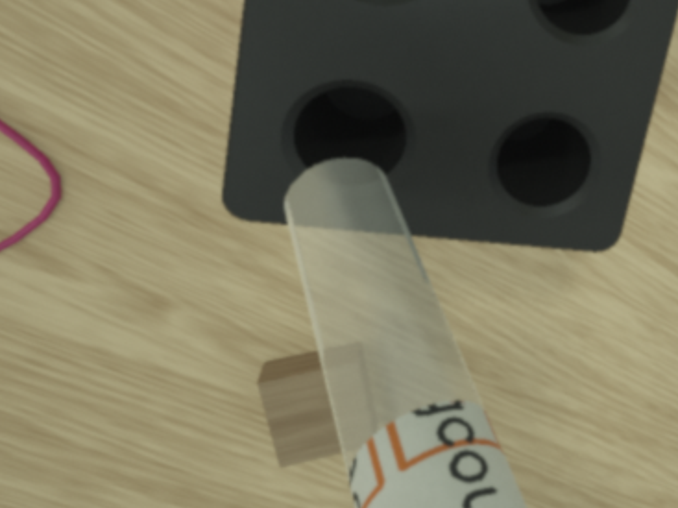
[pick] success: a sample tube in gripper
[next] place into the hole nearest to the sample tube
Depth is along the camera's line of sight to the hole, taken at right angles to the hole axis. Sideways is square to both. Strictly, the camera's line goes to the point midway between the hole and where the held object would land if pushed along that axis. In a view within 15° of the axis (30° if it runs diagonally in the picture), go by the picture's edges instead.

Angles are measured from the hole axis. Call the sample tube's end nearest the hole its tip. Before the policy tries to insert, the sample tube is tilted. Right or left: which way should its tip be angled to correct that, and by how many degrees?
Right, 19 degrees

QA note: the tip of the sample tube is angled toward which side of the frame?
Left

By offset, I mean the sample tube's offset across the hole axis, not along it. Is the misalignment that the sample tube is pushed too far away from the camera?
Yes

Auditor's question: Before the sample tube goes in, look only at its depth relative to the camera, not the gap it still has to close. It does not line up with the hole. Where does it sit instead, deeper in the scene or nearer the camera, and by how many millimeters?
Deeper in the scene, 5.5 mm

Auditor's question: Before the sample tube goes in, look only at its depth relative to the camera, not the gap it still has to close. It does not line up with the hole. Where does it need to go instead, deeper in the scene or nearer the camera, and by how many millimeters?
Nearer the camera, 5.5 mm

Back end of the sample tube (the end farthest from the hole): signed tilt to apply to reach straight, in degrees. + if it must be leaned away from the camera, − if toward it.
-11°
